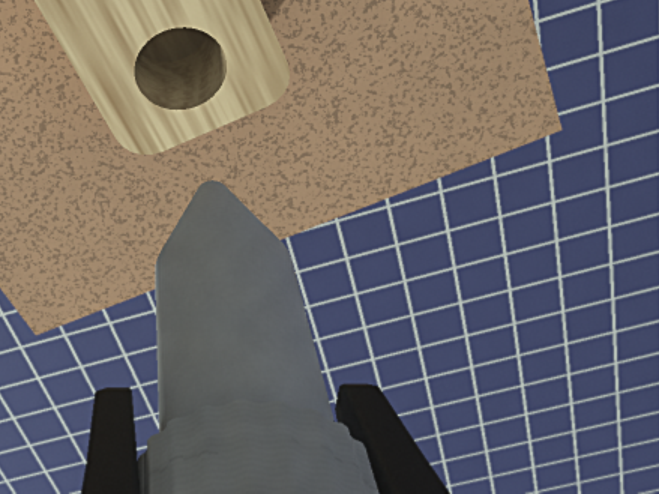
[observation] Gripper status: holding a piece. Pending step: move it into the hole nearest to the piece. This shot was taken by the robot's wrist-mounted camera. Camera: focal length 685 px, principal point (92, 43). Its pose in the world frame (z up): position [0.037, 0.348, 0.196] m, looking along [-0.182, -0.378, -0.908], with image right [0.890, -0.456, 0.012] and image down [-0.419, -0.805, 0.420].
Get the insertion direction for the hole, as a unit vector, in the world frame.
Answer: [0.00, 0.00, -1.00]

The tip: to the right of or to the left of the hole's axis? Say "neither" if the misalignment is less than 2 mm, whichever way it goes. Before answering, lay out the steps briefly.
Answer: Tip at (212, 192), hole at (180, 69)
Gap along the axis ≈ 35.8 mm
Pushed straight in, it lands at (179, 76)
Its miss has a component of 2.3 px left
Scale that way ≈ 5.29 px/mm
Offset = 2.3 / 5.29 = 0.4 mm
So: neither

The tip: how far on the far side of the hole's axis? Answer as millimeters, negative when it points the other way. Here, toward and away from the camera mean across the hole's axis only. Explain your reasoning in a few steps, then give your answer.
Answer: Tip at (212, 192), hole at (180, 69)
Gap along the axis ≈ 35.8 mm
Pushed straight in, it lands at (179, 76)
Its miss has a component of 6.0 px to the far side
Scale that way ≈ 4.64 px/mm
Offset = 6.0 / 4.64 = 1.3 mm
So: 1.3

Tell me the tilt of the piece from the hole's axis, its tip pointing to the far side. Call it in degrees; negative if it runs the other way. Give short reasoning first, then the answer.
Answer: If it were straight, the piece would be seen about 38° from end-on
It's seen about 40° from end-on
Its rear end leans 40 - 38 = 2° to the far side, so its tip points to the near side
So: -2

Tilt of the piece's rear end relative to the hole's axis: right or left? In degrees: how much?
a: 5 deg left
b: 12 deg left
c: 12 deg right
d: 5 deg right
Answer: a

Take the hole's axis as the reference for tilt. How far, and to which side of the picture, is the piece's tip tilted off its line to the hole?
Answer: 5° to the right

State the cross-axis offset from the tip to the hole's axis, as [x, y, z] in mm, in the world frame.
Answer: [0.7, 1.2, 0.0]
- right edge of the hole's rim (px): (225, 57)
